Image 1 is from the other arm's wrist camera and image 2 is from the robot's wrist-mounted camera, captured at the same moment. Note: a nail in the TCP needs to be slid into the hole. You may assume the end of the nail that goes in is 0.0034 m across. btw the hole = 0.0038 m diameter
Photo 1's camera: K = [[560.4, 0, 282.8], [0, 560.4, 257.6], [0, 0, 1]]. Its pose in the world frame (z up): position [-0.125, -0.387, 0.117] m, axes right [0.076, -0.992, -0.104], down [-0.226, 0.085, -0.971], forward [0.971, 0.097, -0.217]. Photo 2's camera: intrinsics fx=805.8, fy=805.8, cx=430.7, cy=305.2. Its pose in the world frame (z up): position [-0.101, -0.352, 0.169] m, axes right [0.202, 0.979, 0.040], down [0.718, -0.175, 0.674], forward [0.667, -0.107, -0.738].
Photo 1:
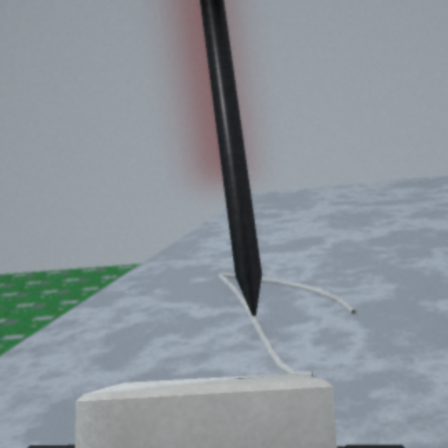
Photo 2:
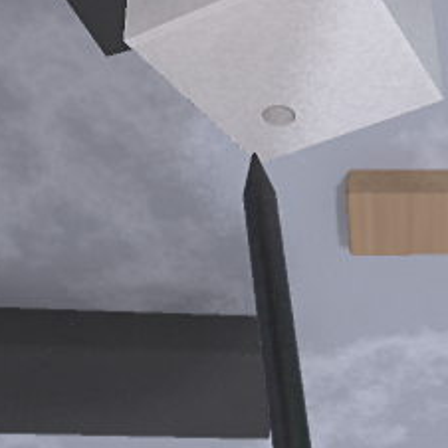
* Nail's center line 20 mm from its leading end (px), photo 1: (234, 164)
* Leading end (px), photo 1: (254, 316)
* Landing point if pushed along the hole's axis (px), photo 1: (256, 378)
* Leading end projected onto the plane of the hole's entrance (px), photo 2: (254, 97)

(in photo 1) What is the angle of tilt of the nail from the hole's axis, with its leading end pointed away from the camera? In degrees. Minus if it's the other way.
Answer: -2

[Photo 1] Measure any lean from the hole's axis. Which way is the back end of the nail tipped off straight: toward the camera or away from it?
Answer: The back end is tipped away from the camera.

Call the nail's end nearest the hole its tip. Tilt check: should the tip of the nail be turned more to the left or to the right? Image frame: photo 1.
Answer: left

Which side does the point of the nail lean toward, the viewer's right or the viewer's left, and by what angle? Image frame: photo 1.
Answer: The viewer's right, 5°
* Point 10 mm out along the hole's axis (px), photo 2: (280, 189)
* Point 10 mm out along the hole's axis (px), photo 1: (246, 299)
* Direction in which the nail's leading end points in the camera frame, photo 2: [-0.20, -0.89, 0.41]

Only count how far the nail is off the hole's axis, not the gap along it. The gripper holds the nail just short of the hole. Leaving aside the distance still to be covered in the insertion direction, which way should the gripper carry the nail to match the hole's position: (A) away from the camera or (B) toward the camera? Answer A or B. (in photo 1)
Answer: A

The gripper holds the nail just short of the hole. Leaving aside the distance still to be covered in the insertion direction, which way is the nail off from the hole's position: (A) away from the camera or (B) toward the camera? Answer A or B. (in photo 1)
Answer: B
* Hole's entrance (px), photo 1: (249, 377)
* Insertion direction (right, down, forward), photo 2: [-0.10, -0.90, 0.43]
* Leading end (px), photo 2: (254, 154)
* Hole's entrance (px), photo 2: (278, 115)
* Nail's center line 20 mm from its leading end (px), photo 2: (276, 325)
